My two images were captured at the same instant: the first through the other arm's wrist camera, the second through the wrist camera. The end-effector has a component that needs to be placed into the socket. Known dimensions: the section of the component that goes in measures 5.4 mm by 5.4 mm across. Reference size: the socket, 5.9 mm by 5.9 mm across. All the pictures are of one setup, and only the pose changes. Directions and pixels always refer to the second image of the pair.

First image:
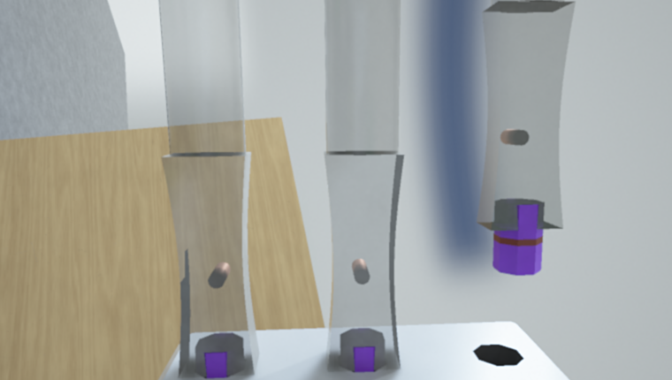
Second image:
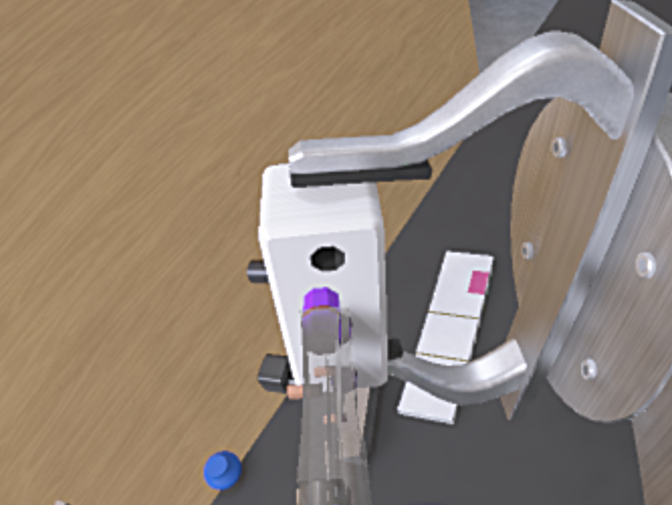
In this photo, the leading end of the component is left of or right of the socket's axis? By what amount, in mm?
1.3 mm left
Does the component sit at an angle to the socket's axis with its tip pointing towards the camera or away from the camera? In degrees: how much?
1 deg towards
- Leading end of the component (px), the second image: (321, 298)

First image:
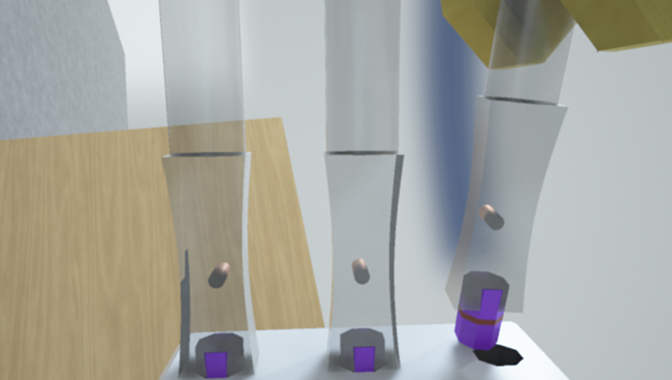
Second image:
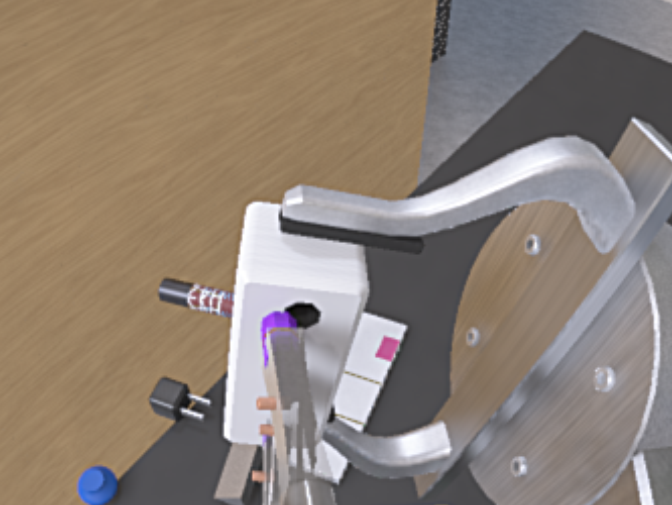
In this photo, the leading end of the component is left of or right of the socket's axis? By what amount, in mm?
3.8 mm left
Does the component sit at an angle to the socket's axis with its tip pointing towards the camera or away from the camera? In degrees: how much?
4 deg away
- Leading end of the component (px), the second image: (277, 323)

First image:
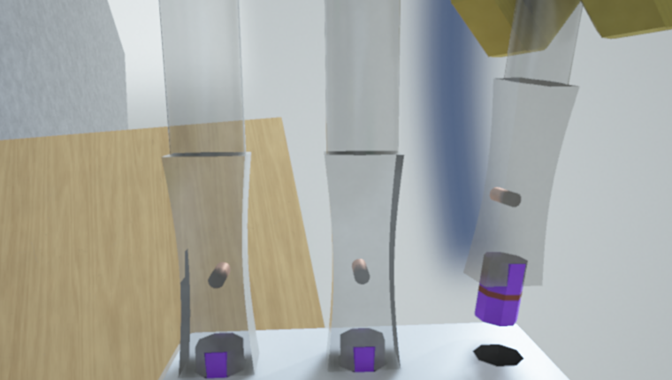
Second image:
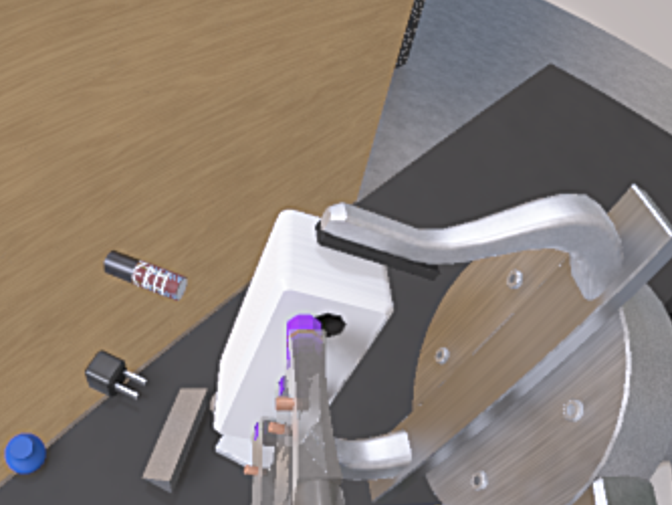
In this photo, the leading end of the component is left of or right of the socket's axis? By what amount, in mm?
4.1 mm left
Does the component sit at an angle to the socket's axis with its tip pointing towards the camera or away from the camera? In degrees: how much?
6 deg away
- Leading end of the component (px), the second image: (303, 326)

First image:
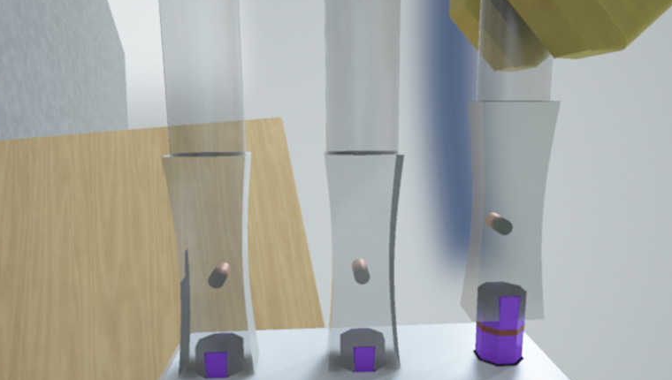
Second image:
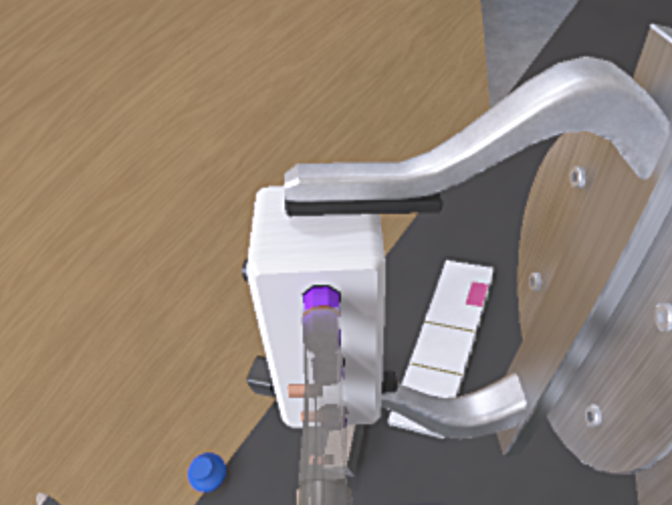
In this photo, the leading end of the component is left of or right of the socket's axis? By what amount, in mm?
0.0 mm
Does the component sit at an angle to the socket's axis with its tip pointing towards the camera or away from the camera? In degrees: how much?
0 deg
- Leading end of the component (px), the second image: (321, 298)
